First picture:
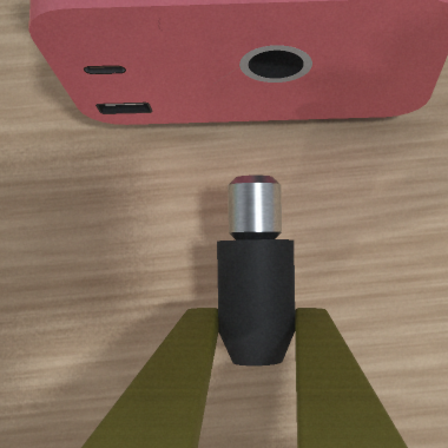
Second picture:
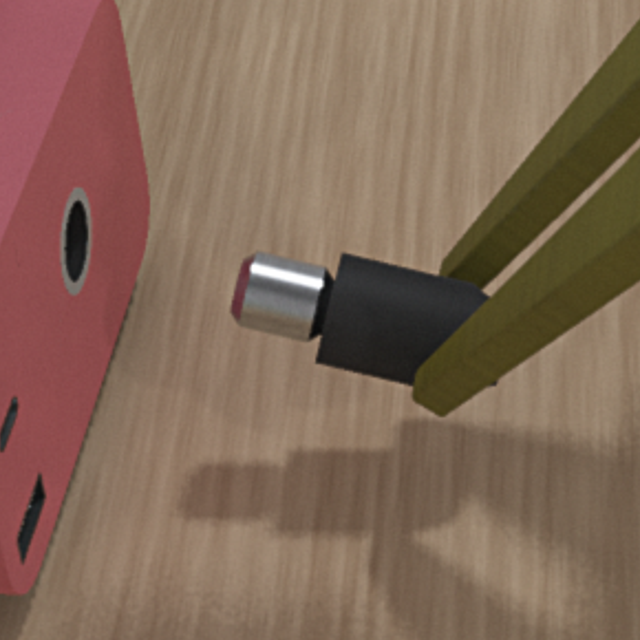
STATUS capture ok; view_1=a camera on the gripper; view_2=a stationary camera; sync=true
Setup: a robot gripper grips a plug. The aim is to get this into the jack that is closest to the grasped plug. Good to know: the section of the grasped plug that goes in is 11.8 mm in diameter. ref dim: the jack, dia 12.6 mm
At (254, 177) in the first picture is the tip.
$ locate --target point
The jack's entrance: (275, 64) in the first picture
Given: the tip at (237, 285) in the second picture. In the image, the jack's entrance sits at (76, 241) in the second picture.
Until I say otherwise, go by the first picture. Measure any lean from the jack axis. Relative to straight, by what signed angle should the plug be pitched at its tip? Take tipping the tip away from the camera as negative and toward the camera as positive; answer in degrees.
-14°

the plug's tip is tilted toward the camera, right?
yes

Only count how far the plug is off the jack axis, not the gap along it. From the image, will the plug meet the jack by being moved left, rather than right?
No

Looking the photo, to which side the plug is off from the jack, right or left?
Left

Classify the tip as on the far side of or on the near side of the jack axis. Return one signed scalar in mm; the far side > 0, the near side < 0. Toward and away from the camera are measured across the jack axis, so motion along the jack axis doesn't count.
+2.8

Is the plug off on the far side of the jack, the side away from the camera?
Yes
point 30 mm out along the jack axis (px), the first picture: (279, 191)
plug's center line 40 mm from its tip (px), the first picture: (257, 357)
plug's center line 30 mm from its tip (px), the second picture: (432, 332)
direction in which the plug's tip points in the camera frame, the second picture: [-0.97, -0.24, -0.04]
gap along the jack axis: 25.6 mm
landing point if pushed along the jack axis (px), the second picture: (70, 278)
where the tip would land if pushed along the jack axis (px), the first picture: (252, 71)

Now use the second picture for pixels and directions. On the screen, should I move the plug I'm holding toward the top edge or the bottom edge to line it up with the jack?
top
